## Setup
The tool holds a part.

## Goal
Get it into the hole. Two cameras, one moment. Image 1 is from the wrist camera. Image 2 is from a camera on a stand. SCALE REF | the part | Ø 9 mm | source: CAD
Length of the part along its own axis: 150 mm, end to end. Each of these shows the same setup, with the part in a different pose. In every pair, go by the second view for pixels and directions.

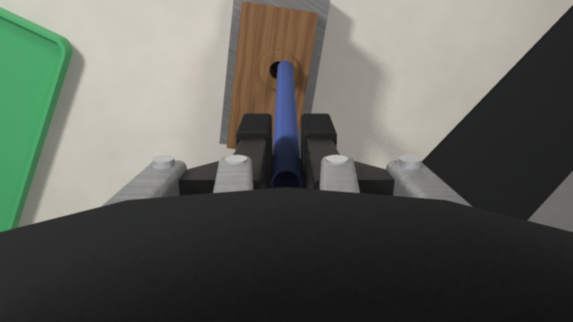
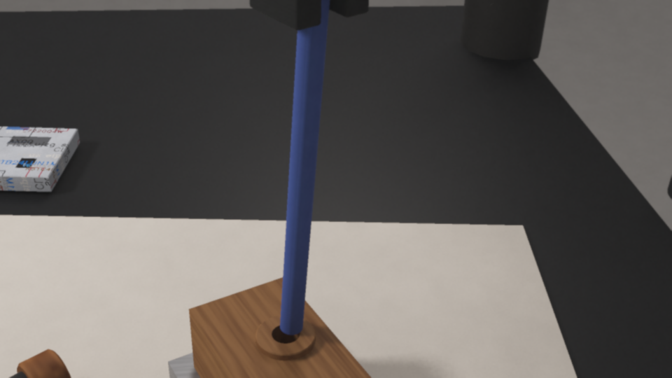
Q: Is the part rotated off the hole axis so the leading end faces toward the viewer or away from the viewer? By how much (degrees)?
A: away, 3°

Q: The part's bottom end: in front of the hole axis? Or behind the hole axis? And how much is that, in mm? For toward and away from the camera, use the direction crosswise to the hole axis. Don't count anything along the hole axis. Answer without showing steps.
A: behind, 3.6 mm

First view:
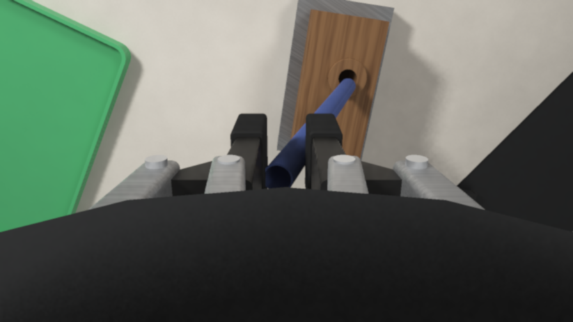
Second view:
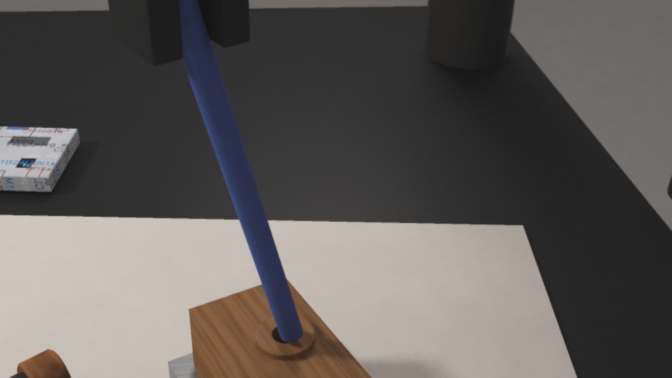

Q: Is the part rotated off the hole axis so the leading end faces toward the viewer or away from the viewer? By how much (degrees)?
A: away, 9°

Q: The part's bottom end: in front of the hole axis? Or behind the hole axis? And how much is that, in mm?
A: in front, 3.2 mm

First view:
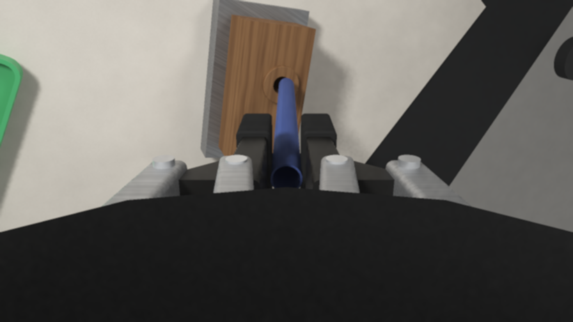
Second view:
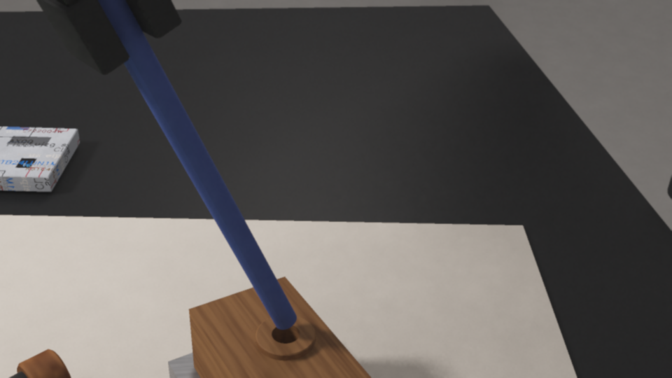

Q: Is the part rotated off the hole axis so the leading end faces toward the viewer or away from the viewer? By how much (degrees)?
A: away, 9°

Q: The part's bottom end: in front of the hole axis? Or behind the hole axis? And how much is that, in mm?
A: behind, 1.6 mm

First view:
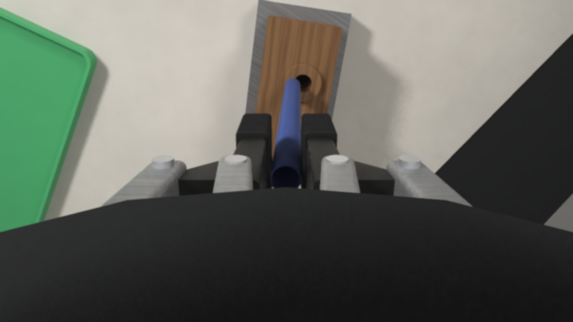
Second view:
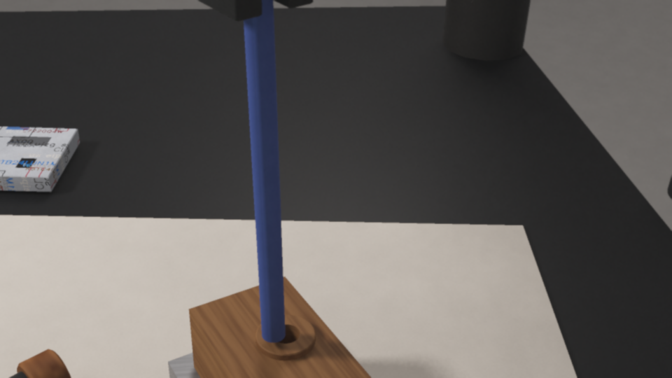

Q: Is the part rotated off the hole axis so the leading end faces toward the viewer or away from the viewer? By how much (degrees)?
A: away, 1°

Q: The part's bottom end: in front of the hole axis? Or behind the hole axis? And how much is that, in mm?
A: in front, 4.2 mm
